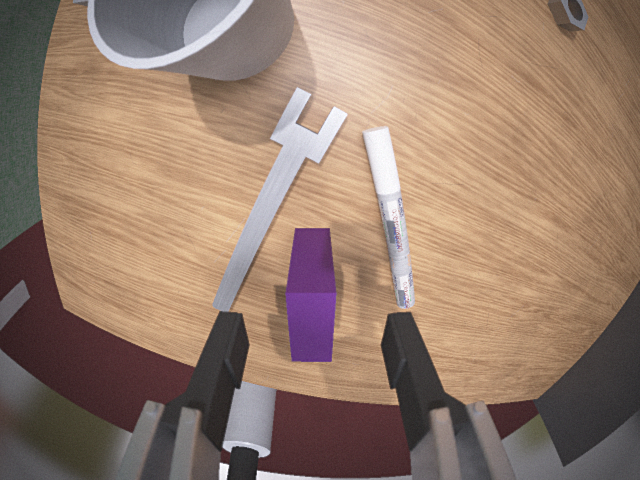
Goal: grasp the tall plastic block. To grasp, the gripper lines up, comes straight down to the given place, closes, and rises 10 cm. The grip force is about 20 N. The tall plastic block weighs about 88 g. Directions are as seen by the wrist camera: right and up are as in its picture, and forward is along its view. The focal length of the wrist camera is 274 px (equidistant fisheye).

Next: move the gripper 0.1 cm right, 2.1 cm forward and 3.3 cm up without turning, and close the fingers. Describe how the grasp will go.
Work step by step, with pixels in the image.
Open fingertips: (255, 257) and (378, 258)
Their height above the table: 5.3 cm
Way in: clear.
The fingers overlap it by 1.9 cm from their tips.
Width at the pads: 2.4 cm
Once gripped, the pads press on it head-on.
Weight: about 88 g
Center of mass: (311, 291), 2.7 cm horizontally from the middle of where it's gripped
The pads can hold that.
Answer: It's held firmly, and lifts cleanly.
